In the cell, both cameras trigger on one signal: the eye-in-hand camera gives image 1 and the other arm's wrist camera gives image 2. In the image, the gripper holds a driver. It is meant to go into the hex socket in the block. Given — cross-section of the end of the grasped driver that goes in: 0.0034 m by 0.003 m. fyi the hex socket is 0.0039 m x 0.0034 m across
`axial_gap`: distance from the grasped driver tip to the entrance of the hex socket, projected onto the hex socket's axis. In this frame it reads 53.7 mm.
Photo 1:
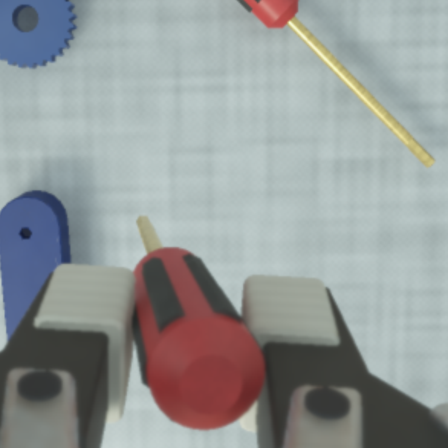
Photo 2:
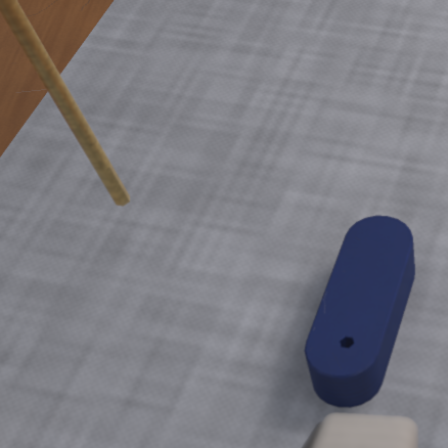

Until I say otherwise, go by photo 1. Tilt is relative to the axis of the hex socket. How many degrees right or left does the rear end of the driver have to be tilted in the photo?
8° left.
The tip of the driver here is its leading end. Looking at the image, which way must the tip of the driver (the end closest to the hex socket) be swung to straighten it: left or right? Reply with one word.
right
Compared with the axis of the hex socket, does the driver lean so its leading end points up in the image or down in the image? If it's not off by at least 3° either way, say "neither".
neither
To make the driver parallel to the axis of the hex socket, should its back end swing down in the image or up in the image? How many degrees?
Down, 1°
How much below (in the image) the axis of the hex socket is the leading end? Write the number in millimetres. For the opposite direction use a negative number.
-13
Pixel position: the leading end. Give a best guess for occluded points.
[143, 221]
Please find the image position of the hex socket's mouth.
[25, 233]
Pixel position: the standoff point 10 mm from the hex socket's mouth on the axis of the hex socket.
[18, 239]
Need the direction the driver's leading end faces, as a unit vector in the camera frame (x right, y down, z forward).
[-0.09, -0.19, 0.98]
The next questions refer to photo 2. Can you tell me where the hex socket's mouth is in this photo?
[346, 342]
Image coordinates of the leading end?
[123, 201]
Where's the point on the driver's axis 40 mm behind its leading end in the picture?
[26, 36]
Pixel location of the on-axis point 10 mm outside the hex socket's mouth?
[342, 318]
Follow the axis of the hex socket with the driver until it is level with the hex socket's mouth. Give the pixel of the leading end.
[186, 350]
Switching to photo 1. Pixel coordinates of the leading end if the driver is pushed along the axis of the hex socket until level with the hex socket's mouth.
[155, 191]
